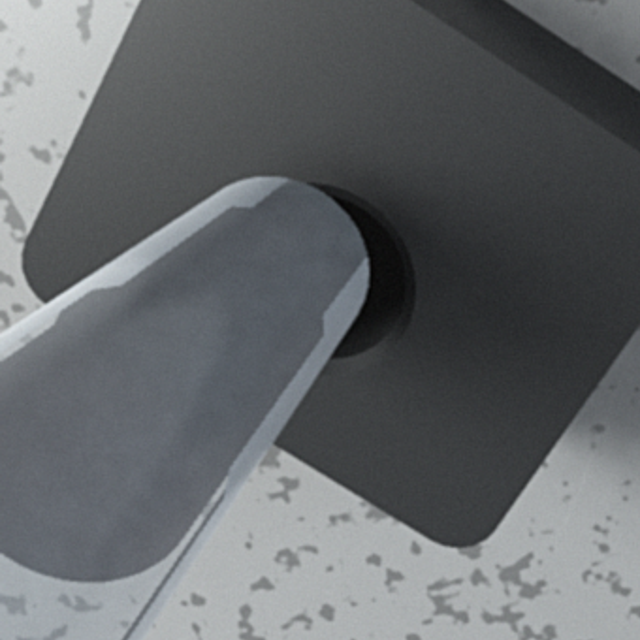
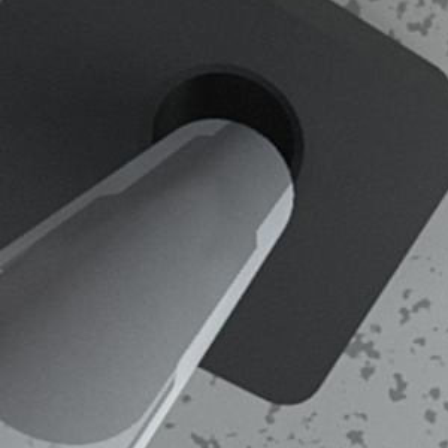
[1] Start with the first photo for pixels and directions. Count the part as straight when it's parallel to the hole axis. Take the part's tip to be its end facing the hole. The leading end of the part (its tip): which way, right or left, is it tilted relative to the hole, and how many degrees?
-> Left, 5°

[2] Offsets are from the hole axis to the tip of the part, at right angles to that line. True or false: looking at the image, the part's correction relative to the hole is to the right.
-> True

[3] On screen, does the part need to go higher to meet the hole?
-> No

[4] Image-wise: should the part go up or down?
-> Down
